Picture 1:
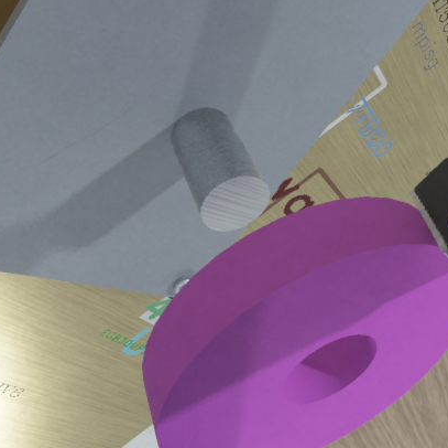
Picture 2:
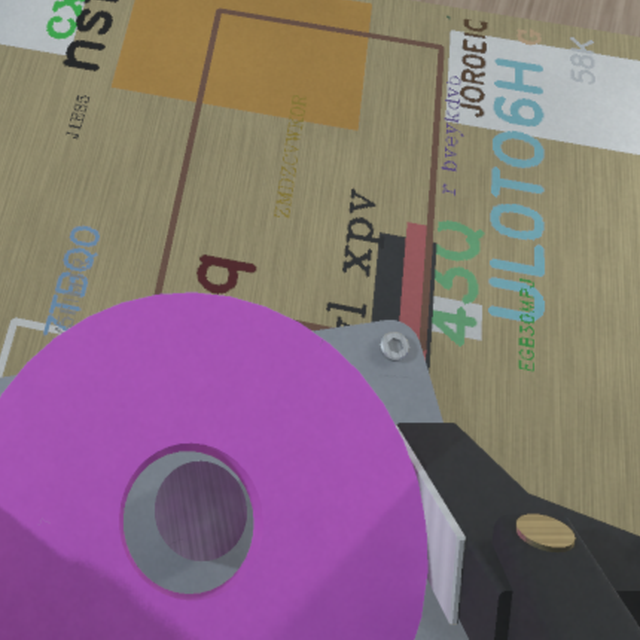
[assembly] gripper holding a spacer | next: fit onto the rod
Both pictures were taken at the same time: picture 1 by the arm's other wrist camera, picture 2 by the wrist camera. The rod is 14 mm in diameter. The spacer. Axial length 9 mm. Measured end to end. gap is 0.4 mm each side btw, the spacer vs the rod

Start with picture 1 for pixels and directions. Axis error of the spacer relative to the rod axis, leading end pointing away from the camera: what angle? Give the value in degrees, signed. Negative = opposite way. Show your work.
If it were straight, the spacer would be seen about 61° from end-on
It's seen about 61° from end-on
Its rear end leans 61 - 61 = 0°
=> 0
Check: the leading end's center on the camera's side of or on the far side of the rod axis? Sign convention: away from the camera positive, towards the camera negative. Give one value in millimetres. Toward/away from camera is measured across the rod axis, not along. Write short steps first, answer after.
Leading end at (304, 317), rod at (236, 204)
Gap along the axis ≈ 29.5 mm
Pushed straight on, it lands at (239, 191)
Its miss has a component of 10.1 px towards the camera
Scale that way ≈ 3.55 px/mm
Offset = 10.1 / 3.55 = 2.8 mm
=> -2.8
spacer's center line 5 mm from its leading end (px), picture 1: (318, 345)
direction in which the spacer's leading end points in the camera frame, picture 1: [-0.42, -0.55, 0.72]
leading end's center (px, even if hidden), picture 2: (188, 520)
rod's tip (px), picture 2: (200, 509)
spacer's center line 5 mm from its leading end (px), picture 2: (189, 519)
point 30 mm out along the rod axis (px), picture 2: (212, 502)
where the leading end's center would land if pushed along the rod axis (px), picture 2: (182, 523)
